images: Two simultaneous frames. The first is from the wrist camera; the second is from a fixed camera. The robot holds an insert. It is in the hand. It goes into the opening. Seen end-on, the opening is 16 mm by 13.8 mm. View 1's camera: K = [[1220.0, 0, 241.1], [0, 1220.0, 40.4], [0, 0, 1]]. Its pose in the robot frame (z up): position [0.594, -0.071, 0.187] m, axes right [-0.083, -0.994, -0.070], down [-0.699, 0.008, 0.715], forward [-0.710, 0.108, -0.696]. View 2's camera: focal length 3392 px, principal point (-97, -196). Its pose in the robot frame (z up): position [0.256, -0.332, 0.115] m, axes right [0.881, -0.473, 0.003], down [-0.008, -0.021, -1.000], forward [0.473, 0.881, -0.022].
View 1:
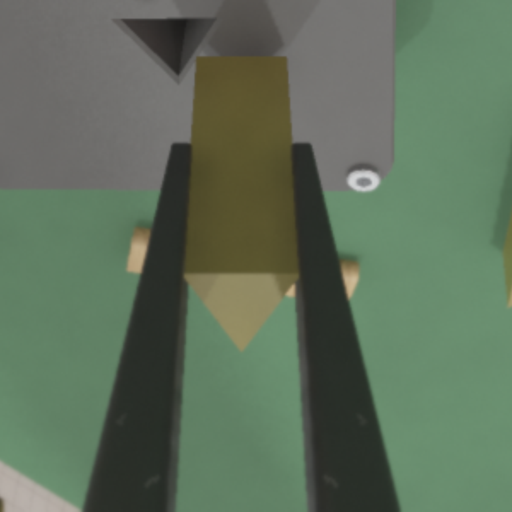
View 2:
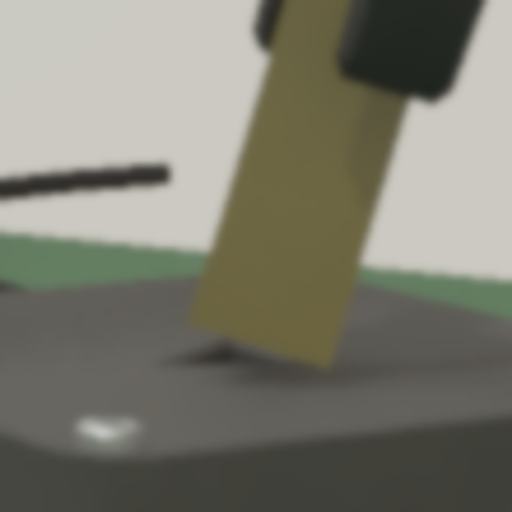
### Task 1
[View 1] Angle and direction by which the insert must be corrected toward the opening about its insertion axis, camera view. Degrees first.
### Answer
4° counterclockwise

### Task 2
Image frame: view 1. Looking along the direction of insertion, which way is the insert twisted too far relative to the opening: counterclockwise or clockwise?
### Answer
clockwise

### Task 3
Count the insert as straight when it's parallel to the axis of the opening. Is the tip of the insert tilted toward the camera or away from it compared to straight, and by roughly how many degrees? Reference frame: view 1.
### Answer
Away from the camera, 17°

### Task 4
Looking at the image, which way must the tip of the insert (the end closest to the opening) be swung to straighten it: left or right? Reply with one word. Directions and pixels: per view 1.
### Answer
right

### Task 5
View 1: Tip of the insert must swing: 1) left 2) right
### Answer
2

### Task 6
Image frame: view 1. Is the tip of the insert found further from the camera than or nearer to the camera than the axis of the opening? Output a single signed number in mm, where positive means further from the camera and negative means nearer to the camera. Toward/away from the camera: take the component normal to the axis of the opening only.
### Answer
2.9

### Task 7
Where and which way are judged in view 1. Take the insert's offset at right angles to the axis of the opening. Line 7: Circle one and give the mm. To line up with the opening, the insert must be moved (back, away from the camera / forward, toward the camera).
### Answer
Forward, toward the camera, 2.9 mm

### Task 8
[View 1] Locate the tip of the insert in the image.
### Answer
(241, 78)

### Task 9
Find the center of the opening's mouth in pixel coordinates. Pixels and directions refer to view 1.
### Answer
(171, 41)

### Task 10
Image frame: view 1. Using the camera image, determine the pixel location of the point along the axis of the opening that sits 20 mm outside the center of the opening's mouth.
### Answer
(156, 135)

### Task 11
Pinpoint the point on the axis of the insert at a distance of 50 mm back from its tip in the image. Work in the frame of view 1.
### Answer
(241, 279)

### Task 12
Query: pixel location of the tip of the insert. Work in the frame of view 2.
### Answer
(257, 342)

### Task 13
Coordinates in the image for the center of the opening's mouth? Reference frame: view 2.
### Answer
(236, 355)

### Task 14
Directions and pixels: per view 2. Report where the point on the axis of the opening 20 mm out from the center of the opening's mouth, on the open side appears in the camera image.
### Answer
(237, 164)

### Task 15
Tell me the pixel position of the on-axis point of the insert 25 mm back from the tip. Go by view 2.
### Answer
(329, 104)

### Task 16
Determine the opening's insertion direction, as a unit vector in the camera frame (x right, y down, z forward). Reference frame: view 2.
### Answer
[0.00, 1.00, 0.02]

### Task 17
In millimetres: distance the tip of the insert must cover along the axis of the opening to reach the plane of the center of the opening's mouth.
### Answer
3.7 mm

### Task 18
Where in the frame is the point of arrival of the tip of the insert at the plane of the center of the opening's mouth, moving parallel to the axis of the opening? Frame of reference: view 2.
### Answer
(257, 378)

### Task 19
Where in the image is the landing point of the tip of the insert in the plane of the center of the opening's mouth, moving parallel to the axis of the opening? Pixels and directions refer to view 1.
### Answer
(243, 62)

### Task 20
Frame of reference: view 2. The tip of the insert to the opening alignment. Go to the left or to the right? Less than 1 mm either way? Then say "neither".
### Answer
Left

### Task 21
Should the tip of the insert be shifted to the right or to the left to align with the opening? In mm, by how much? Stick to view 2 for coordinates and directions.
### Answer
Left, 2.1 mm
